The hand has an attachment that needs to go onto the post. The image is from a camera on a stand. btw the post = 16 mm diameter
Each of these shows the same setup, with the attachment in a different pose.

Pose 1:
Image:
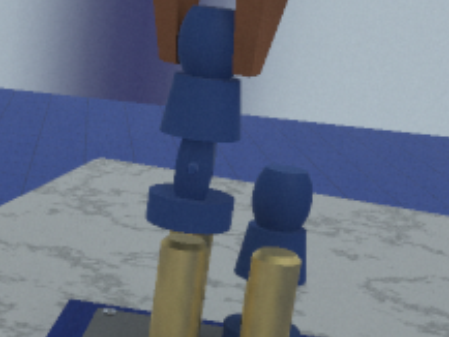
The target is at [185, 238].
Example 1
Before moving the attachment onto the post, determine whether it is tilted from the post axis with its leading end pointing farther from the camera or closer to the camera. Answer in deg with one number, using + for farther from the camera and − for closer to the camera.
0.0
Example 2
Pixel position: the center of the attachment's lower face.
[187, 223]

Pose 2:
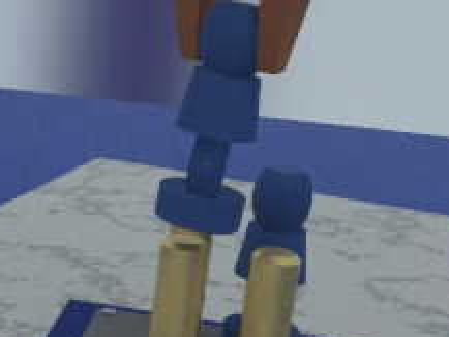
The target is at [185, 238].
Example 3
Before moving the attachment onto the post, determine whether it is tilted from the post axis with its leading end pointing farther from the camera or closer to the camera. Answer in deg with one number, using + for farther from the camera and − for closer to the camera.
2.2
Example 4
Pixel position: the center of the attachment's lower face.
[196, 219]

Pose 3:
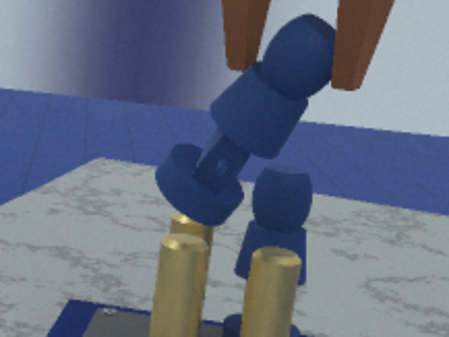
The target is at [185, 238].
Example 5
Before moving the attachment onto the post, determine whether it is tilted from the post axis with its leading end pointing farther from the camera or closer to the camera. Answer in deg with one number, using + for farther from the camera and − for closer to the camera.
18.3
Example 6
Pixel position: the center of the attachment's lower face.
[190, 195]

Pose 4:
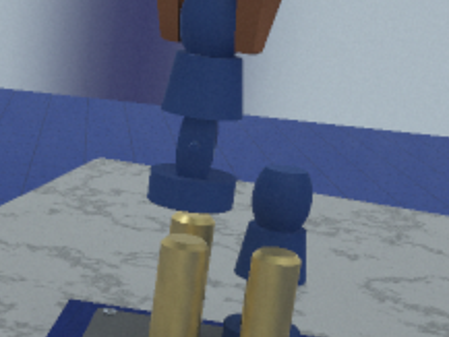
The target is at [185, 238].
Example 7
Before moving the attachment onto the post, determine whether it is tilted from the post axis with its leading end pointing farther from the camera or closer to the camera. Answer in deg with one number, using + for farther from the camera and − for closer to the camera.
0.0
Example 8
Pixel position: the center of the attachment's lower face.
[189, 202]

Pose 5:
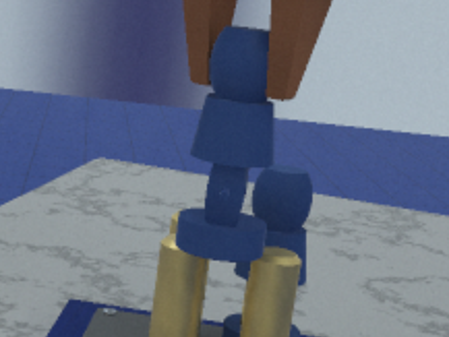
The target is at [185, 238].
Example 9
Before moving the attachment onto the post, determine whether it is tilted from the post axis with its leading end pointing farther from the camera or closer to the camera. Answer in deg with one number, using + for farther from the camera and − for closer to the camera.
0.0
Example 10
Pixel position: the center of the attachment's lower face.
[218, 249]

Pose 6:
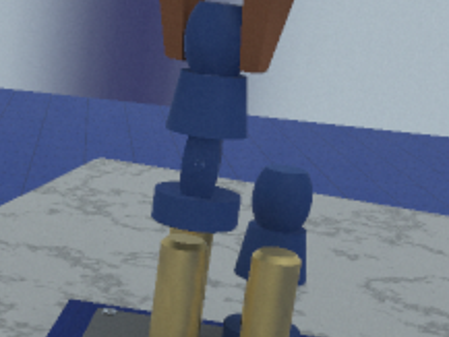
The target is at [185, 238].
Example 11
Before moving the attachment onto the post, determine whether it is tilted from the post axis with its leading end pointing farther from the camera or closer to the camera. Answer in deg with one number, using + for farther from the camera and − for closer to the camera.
0.0
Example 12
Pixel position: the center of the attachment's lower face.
[193, 221]

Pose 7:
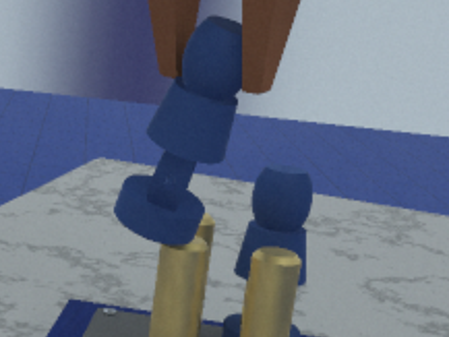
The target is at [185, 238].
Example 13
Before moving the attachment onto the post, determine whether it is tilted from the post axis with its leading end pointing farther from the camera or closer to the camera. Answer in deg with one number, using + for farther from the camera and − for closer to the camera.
11.2
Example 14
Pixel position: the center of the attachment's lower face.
[154, 222]

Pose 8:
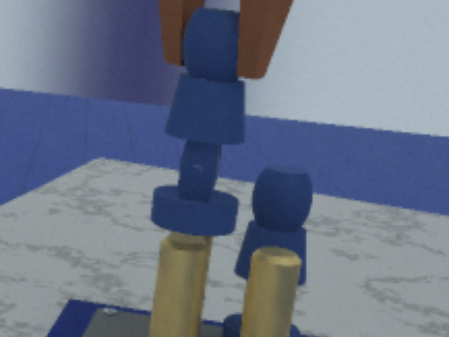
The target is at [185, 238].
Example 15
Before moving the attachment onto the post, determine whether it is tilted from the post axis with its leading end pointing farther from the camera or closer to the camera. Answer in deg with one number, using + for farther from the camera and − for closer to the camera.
0.0
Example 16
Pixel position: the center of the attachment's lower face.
[192, 224]
